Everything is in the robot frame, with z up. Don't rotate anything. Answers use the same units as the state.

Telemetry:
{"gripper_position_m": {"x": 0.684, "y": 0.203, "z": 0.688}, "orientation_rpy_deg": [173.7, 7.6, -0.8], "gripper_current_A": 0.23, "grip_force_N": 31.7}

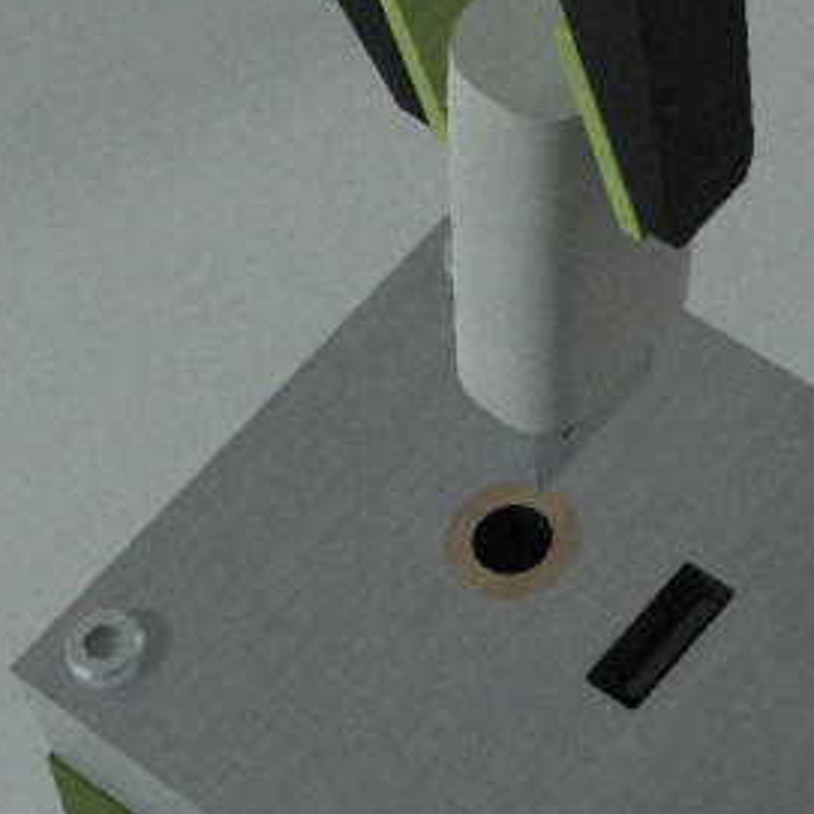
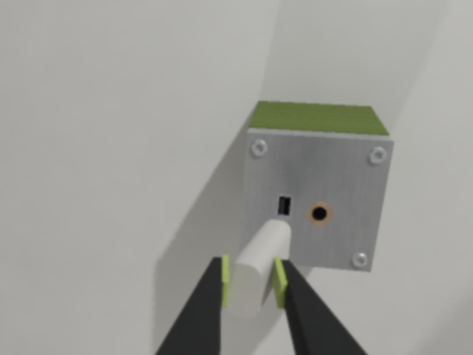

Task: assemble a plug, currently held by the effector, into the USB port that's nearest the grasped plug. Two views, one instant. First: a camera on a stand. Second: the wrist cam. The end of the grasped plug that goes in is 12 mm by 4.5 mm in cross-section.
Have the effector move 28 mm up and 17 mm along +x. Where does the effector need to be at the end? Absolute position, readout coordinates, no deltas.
{"x": 0.701, "y": 0.203, "z": 0.716}
